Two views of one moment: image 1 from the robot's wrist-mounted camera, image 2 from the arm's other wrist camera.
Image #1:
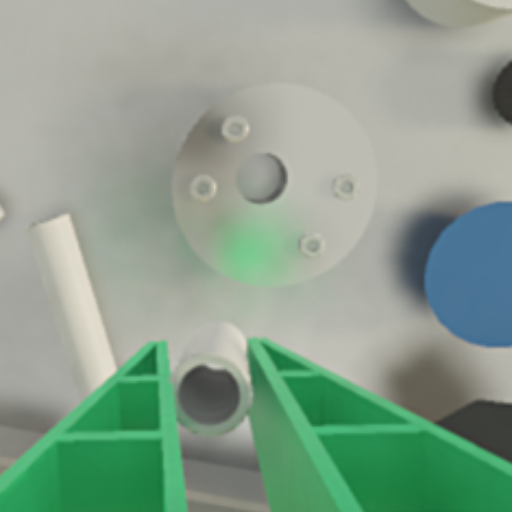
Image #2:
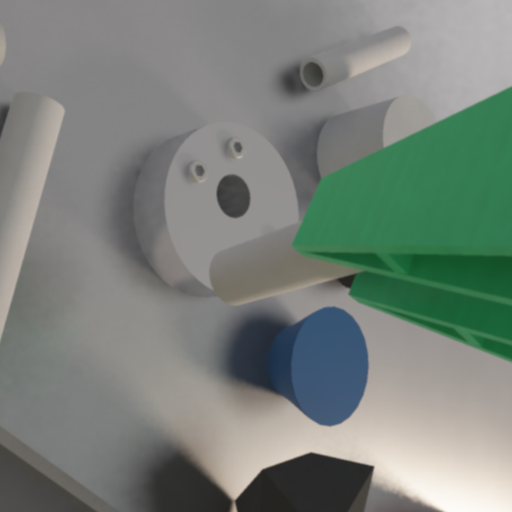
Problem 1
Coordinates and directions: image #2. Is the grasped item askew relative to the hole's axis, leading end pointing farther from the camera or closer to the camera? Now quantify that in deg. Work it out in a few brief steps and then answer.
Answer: Leading end at (231, 277)
10 mm back along its center line: (263, 266)
If it were straight, that would be at (264, 275)
The difference has a component of 1.6 px farther from the camera
At about 3.68 px/mm, that's 1.6 / 3.68 = 0.4 mm
Its rear end leans asin(0.4 / 10) = 2° that way, so its leading end points closer to the camera
So: closer, 2°

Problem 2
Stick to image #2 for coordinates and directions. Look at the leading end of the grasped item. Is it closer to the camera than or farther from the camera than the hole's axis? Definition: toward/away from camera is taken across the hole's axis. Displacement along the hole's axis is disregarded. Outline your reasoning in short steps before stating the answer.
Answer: Leading end at (231, 277), hole at (233, 196)
Gap along the axis ≈ 31.0 mm
Pushed straight in, it lands at (150, 281)
Its miss has a component of 93.7 px closer to the camera
Scale that way ≈ 3.04 px/mm
Offset = 93.7 / 3.04 = 30.8 mm
So: closer

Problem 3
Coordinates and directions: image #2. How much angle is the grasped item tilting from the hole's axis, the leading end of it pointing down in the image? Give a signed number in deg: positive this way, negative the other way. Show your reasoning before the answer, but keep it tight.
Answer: Leading end at (231, 277)
10 mm back along its center line: (263, 266)
If it were straight, that would be at (264, 275)
The difference has a component of 8.3 px up in the image
At about 5.03 px/mm, that's 8.3 / 5.03 = 1.7 mm
Its rear end leans asin(1.7 / 10) = 10° that way, so its leading end points down in the image
So: 10
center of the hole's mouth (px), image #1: (261, 178)
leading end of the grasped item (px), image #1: (218, 348)
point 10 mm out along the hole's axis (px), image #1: (266, 180)
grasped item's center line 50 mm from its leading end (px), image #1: (210, 385)
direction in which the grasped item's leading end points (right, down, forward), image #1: [0.19, -0.04, 0.98]
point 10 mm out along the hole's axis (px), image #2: (257, 191)
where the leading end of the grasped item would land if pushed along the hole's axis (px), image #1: (212, 316)
